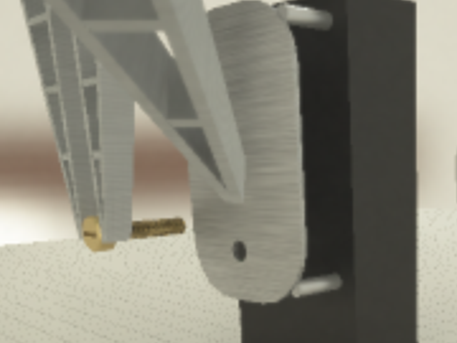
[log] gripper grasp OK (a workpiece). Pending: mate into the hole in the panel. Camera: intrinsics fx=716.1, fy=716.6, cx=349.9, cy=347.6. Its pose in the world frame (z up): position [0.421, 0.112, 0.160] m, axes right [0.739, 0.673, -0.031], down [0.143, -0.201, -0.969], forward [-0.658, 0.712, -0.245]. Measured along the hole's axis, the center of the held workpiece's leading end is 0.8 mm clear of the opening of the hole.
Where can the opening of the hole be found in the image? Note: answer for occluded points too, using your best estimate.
[239, 251]
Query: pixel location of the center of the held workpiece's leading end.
[181, 225]
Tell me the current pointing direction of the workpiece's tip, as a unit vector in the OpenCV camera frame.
[0.67, -0.20, 0.71]
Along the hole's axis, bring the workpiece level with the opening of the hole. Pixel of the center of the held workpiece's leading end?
[183, 225]
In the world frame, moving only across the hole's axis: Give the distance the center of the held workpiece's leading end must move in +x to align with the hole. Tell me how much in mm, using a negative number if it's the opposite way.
29.9
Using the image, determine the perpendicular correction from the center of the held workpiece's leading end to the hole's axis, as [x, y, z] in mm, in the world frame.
[29.9, 0.0, -7.2]
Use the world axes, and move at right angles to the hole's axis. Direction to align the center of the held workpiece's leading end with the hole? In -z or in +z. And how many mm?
7.2 mm -z
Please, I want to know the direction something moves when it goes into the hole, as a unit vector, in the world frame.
[0.00, 1.00, 0.00]
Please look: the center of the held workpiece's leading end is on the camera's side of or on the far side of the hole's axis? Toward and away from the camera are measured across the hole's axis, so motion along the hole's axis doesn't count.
far side
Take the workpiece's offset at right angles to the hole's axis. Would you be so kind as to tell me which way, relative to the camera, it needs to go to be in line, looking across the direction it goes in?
Toward the camera
